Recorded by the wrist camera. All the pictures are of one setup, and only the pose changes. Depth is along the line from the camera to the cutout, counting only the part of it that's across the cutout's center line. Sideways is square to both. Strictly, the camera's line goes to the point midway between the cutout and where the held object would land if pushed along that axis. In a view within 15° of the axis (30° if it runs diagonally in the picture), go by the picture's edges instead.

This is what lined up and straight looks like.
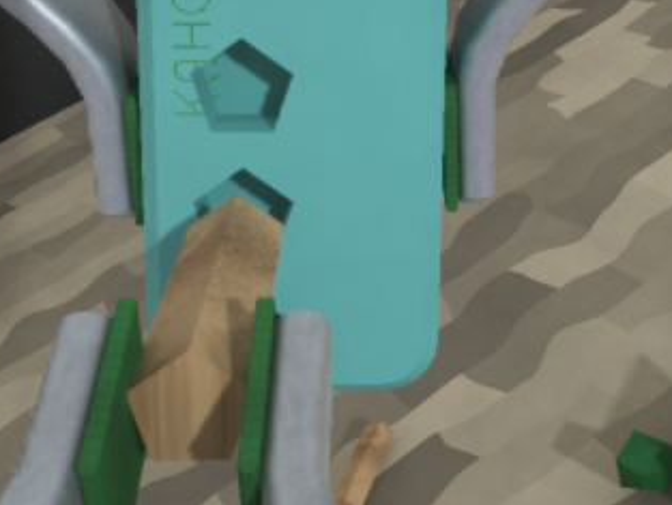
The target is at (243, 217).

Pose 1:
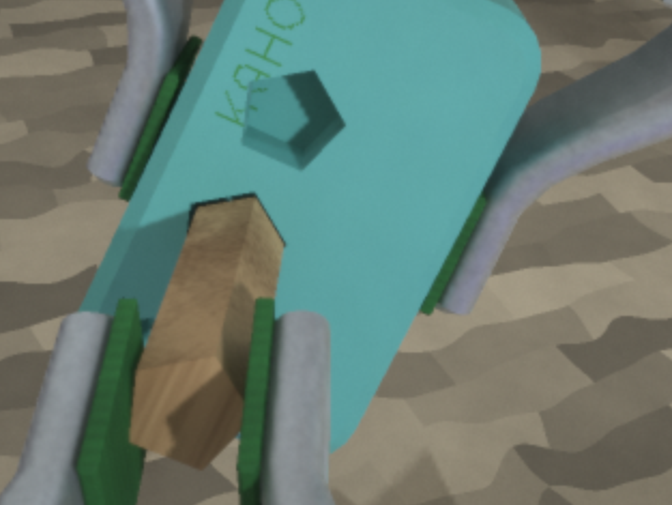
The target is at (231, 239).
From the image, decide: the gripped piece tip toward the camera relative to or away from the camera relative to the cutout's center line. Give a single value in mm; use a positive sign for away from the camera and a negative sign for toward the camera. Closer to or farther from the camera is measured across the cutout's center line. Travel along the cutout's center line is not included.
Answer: 0

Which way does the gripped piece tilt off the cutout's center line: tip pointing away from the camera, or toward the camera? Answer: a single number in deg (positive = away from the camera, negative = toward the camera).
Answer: 0
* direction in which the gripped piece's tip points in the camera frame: [-0.06, -0.20, 0.98]

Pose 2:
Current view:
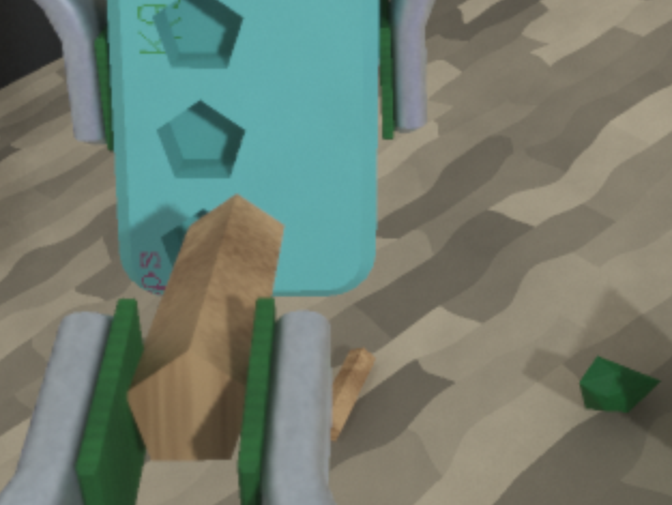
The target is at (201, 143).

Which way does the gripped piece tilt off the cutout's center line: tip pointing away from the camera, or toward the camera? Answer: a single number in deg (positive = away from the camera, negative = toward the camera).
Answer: 3
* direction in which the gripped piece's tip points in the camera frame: [-0.05, -0.20, 0.98]

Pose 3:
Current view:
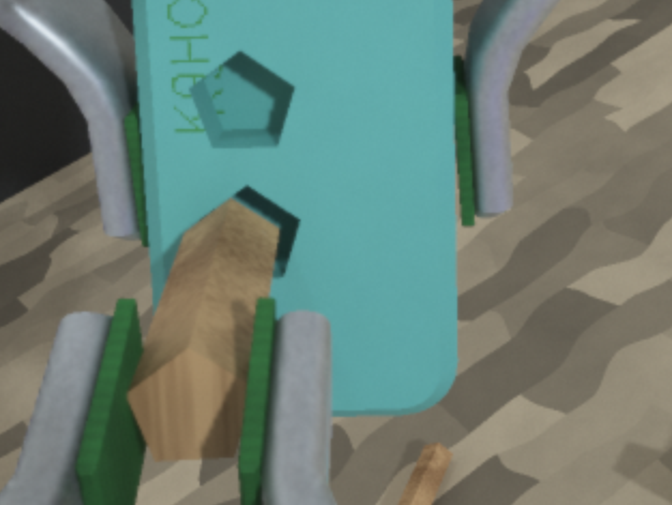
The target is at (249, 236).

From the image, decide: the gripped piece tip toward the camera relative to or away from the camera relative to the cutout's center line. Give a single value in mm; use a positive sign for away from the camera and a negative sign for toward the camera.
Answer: 1

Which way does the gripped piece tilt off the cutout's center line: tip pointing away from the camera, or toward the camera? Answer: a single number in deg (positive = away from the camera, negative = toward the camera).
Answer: 2
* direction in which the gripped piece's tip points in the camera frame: [-0.07, -0.18, 0.98]

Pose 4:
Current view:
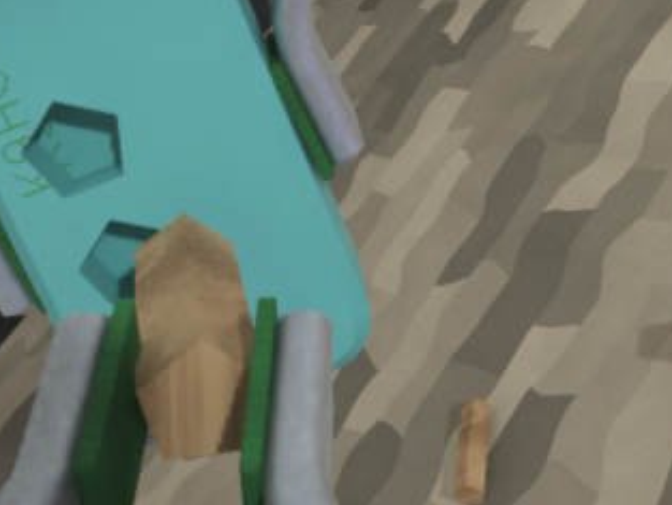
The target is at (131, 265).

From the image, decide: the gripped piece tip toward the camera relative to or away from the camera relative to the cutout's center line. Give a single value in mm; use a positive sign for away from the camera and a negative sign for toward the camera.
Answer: -6

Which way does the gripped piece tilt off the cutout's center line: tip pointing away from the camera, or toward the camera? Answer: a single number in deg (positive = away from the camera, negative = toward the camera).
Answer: 5
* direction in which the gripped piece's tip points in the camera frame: [-0.25, -0.12, 0.96]

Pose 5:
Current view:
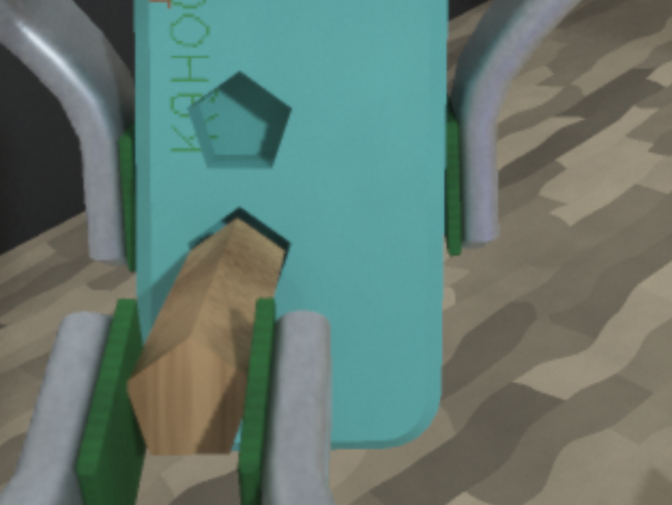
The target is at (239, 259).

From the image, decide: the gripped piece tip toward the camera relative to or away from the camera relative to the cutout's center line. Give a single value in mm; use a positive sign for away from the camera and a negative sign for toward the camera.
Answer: 0

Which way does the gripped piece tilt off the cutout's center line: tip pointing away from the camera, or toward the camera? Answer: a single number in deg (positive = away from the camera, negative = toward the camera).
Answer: 0
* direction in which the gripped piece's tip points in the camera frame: [-0.06, -0.09, 0.99]

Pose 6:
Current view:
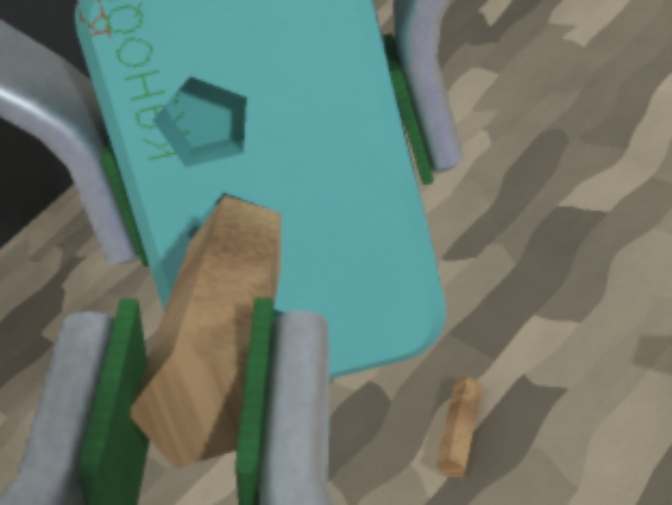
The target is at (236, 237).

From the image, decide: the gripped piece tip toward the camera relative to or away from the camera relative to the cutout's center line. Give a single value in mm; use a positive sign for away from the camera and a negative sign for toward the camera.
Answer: -7

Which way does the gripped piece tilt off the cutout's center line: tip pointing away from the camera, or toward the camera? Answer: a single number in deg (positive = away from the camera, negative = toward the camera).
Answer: 1
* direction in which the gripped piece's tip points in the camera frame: [-0.05, -0.20, 0.98]

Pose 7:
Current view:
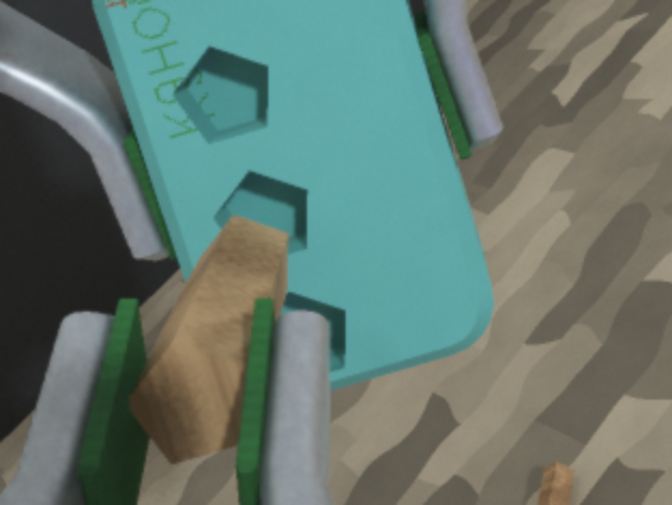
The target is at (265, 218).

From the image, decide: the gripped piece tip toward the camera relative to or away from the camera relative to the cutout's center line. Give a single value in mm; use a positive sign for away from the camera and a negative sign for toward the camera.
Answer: 3

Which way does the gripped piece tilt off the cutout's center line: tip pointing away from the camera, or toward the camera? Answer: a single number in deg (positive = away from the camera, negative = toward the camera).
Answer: 0
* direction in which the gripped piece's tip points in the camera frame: [-0.03, -0.11, 0.99]
